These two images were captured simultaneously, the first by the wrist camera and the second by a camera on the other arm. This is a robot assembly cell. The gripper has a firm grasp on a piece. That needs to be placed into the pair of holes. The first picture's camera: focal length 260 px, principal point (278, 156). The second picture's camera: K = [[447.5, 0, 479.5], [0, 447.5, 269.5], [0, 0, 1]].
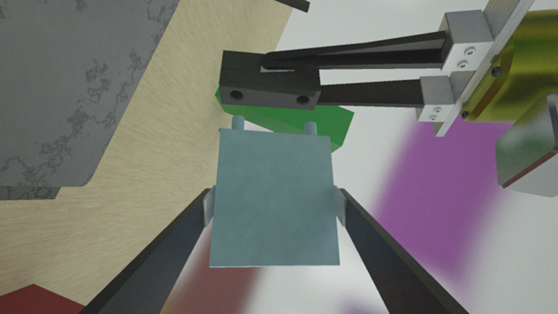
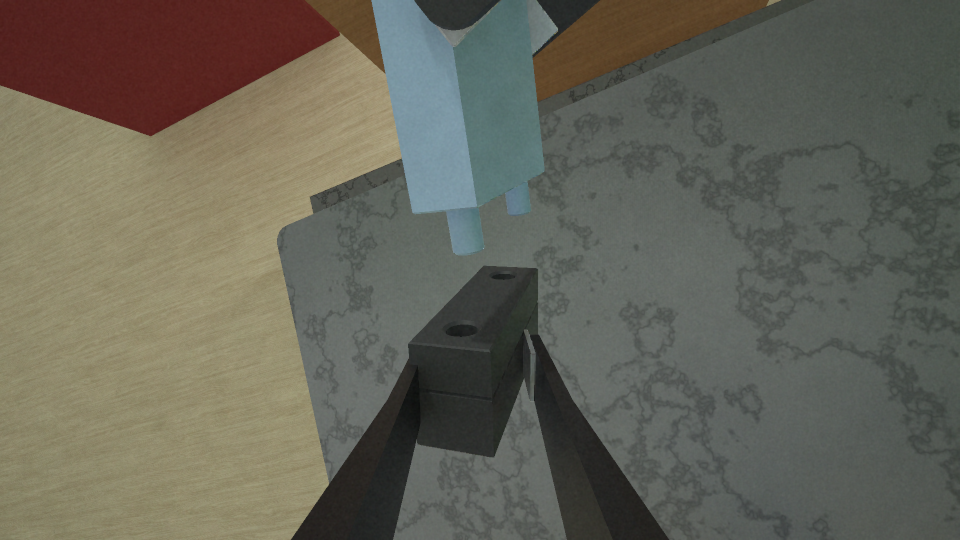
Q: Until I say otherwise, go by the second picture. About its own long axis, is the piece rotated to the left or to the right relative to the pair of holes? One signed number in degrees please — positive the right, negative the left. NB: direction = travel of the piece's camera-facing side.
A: -4
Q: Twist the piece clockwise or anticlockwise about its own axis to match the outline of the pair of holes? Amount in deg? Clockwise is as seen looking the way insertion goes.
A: anticlockwise, 4°
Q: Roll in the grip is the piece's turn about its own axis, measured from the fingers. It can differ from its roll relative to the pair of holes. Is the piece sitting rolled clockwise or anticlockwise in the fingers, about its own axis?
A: clockwise
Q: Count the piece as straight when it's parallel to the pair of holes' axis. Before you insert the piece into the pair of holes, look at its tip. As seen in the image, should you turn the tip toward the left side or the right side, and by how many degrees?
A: The left side, 6 degrees
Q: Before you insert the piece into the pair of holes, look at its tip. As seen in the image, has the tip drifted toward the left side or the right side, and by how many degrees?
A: The right side, 6 degrees
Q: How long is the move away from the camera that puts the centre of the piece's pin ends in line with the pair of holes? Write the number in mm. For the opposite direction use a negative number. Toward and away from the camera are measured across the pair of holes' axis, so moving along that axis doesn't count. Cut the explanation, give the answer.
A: 4.2
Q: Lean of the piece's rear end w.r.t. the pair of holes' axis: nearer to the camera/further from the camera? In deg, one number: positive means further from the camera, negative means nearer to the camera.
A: 1
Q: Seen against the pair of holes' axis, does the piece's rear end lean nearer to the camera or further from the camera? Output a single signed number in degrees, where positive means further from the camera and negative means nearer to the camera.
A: 1
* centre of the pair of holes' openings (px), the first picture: (269, 98)
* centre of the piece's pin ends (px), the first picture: (275, 120)
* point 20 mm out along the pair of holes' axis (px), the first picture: (269, 124)
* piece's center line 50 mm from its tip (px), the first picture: (275, 207)
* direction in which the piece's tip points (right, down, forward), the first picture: [0.00, -0.94, 0.35]
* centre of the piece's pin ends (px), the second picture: (498, 229)
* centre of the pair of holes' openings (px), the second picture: (485, 297)
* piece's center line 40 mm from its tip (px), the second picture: (475, 66)
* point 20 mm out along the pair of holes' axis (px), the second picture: (483, 229)
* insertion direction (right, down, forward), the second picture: [0.04, 0.95, 0.30]
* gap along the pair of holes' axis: 20.5 mm
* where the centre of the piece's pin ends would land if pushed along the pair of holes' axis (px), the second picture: (500, 302)
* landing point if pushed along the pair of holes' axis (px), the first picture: (275, 93)
